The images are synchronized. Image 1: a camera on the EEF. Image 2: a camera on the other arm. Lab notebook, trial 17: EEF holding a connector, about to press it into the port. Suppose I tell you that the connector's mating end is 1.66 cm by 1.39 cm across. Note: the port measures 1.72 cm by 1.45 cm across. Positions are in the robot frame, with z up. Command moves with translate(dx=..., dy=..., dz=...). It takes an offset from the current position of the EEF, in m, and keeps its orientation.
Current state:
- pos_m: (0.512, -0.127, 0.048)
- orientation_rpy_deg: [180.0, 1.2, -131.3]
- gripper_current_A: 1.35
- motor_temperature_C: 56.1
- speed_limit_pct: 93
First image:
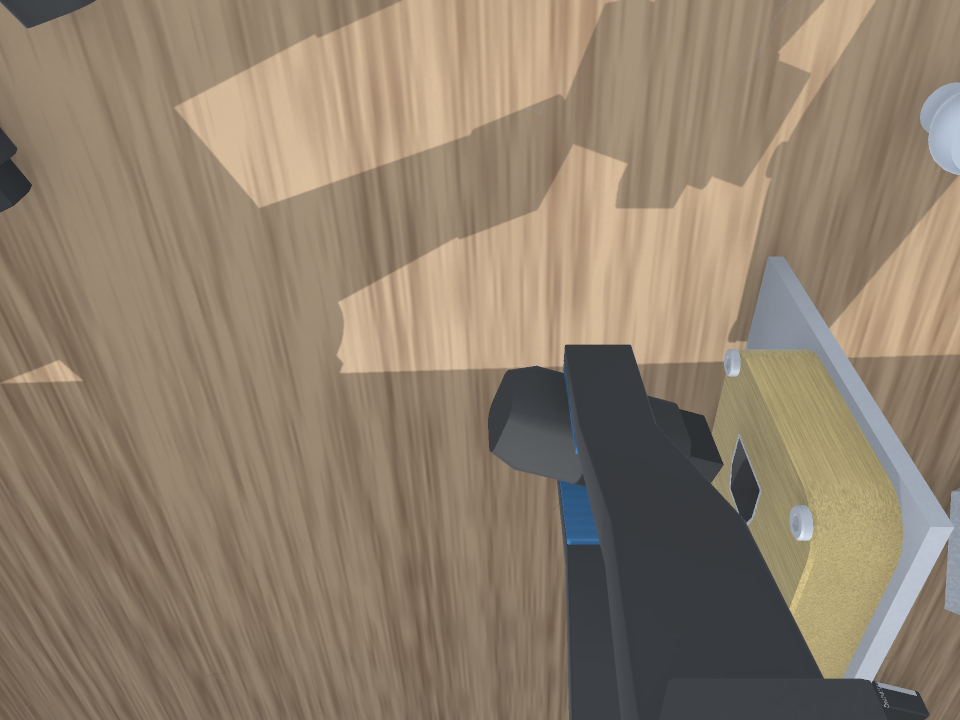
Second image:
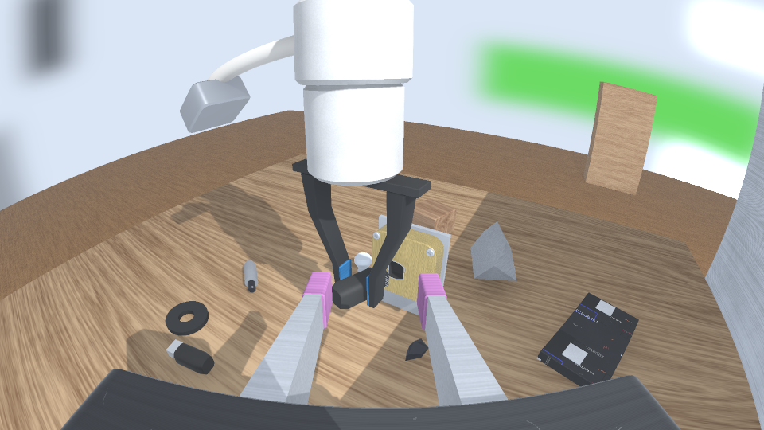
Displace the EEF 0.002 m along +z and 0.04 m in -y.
translate(dx=0.000, dy=-0.040, dz=0.002)
